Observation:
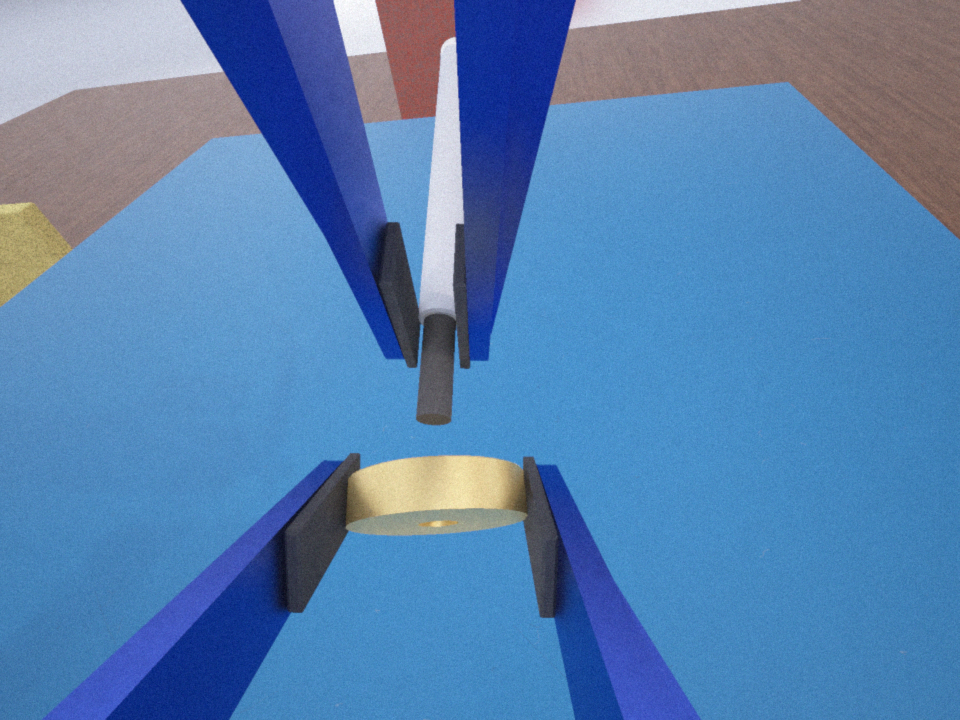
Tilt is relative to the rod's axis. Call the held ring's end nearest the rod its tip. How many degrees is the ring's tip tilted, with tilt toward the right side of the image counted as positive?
-5°

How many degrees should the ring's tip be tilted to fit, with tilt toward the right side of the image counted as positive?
5°

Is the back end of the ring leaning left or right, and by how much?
Right, 5°

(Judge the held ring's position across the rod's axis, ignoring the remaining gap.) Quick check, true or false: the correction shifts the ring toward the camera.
True

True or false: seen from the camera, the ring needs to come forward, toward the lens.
True

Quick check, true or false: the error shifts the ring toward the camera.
False

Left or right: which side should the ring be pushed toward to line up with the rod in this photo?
left

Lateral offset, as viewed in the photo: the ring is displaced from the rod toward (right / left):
Right

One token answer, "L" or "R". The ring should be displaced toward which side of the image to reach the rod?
L
